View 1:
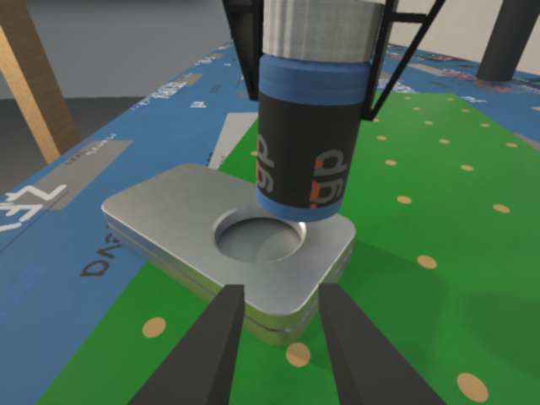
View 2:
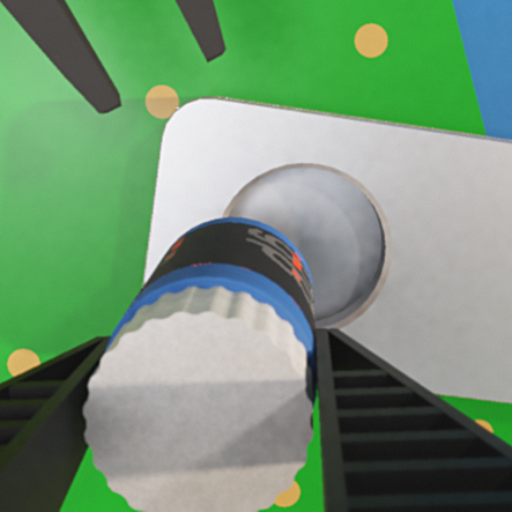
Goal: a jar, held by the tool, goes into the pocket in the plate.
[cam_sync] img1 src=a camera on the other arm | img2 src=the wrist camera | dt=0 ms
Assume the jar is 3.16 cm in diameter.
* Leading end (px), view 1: (298, 200)
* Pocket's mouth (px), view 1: (258, 229)
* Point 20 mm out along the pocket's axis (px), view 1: (256, 187)
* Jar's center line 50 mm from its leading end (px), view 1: (317, 49)
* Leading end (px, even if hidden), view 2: (234, 292)
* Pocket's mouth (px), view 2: (303, 251)
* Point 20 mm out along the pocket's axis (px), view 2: (310, 272)
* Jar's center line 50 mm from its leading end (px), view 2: (207, 390)
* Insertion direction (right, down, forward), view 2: [-0.05, -0.15, 0.99]
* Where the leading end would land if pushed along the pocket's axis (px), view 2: (235, 274)
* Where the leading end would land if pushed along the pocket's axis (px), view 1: (296, 232)
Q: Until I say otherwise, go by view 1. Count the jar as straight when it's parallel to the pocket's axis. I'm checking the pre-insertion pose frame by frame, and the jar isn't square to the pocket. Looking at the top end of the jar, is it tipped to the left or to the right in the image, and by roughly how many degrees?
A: To the right, about 4°
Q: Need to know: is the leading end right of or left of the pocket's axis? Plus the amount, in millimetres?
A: Right, 15.6 mm
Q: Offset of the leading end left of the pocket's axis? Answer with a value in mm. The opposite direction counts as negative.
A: -15.6
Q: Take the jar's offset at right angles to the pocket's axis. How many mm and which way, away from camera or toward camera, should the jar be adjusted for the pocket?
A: 2.1 mm away from the camera.
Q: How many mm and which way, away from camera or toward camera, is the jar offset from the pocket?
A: 2.1 mm toward the camera.
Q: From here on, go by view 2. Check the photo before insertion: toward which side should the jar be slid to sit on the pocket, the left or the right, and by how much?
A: The right, 14.9 mm
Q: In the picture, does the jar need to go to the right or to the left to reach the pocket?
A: It needs to go to the right.
